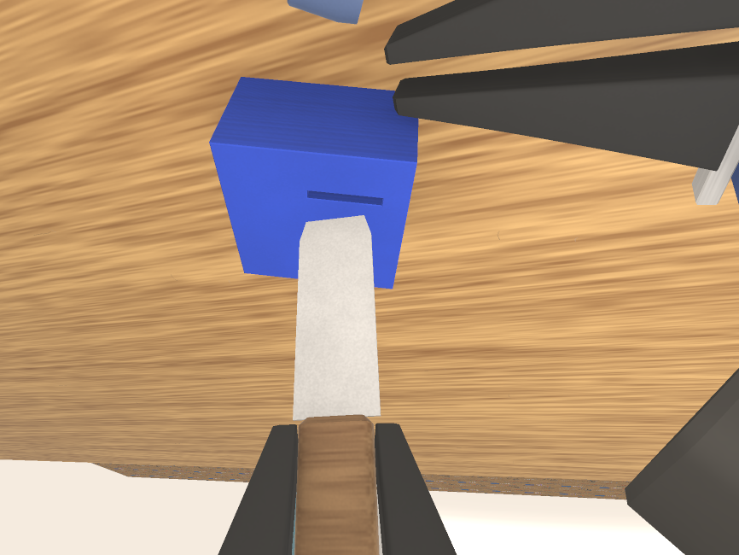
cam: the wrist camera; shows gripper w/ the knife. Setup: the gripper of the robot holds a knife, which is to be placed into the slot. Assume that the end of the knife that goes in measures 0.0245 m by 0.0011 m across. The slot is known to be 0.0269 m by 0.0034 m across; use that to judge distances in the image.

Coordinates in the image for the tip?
(335, 219)
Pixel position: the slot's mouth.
(344, 198)
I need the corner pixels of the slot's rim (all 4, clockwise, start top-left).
(306, 191), (382, 198), (381, 205), (307, 198)
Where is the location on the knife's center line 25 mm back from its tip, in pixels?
(335, 282)
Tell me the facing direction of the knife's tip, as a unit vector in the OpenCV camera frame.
[-0.02, -0.89, 0.45]
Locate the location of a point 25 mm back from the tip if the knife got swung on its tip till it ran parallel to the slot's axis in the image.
(324, 275)
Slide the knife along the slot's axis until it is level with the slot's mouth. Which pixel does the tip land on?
(338, 201)
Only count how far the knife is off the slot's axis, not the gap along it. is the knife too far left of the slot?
yes
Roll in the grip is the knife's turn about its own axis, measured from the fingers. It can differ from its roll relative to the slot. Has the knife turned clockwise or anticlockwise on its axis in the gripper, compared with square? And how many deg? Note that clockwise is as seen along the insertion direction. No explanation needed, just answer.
Anticlockwise, 11.0°
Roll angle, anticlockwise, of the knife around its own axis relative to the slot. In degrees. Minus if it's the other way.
11.0
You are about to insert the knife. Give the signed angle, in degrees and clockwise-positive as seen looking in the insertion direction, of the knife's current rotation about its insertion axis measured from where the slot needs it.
-11.0°
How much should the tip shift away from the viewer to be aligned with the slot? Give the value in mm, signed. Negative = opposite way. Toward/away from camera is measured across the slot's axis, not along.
-2
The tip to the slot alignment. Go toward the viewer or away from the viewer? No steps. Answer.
Toward
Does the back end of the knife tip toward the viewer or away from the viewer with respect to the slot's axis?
Away
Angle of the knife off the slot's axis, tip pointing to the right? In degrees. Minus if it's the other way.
-8.5
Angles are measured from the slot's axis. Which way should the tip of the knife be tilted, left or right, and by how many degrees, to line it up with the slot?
Right, 8.5 degrees
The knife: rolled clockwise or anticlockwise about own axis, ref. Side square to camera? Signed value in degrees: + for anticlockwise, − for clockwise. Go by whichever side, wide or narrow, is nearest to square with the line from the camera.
11.0
